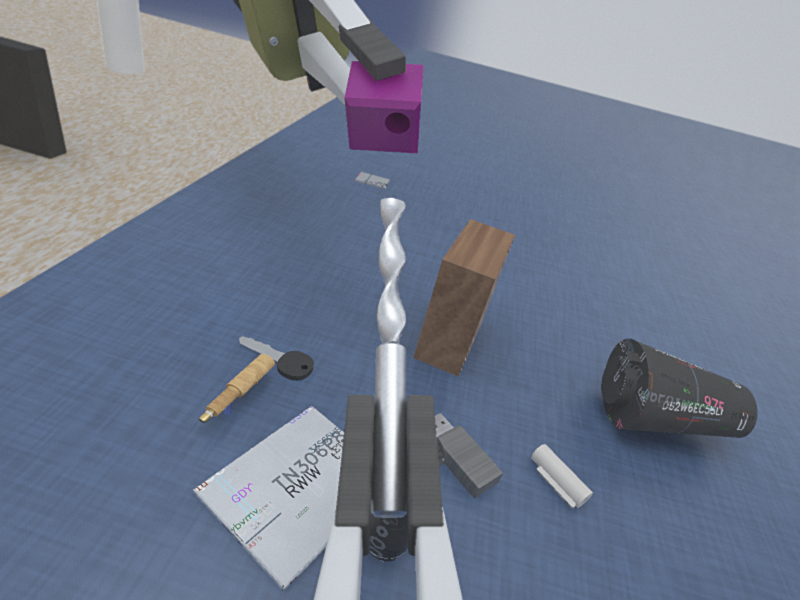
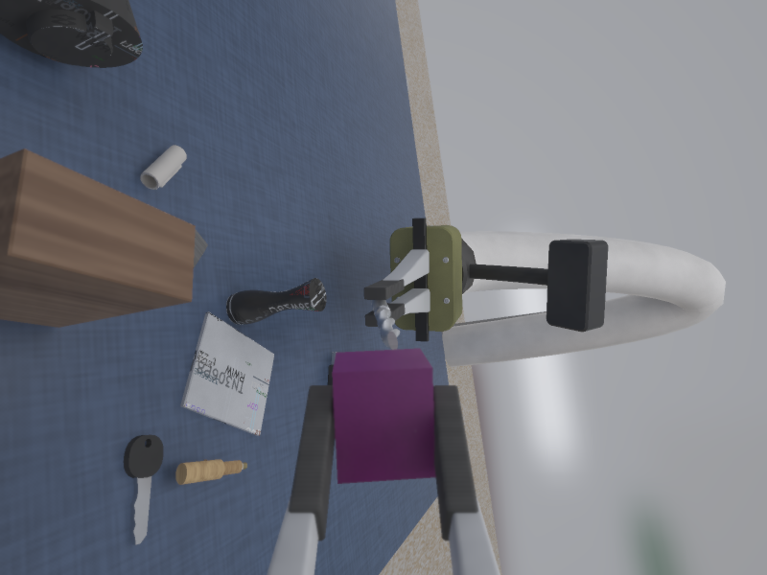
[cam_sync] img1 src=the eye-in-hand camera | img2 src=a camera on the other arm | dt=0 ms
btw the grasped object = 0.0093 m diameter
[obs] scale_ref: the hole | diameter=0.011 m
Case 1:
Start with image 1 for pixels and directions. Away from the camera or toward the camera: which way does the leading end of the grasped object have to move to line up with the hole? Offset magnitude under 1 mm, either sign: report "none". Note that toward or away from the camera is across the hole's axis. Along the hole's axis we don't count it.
Away
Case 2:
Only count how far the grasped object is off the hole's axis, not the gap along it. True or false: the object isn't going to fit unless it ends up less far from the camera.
False
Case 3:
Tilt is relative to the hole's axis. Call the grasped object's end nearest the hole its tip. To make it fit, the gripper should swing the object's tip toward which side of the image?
Right
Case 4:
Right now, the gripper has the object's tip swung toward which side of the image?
Left
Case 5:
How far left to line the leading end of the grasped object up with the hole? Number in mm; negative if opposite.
2
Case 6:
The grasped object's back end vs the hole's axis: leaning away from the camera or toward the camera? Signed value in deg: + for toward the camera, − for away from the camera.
-1
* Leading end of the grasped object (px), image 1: (392, 202)
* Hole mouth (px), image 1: (397, 123)
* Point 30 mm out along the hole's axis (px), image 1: (391, 174)
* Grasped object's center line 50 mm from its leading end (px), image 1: (391, 323)
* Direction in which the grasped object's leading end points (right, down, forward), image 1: [0.00, -0.87, 0.50]
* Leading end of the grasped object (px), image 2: (392, 340)
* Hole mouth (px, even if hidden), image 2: (391, 375)
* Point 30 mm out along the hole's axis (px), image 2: (385, 355)
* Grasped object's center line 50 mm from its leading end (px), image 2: (383, 316)
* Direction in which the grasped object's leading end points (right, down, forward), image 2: [0.08, 0.15, -0.99]
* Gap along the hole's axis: 49 mm
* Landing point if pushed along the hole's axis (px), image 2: (404, 369)
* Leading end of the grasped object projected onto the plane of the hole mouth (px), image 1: (401, 115)
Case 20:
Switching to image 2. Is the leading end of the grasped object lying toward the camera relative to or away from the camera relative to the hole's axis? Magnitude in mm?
Toward, 1 mm
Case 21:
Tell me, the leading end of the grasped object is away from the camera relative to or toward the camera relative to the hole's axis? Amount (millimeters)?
Toward, 1 mm
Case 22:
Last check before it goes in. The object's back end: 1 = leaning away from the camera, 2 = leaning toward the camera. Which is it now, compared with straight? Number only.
2
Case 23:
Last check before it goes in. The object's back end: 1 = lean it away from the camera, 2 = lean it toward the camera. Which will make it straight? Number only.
1
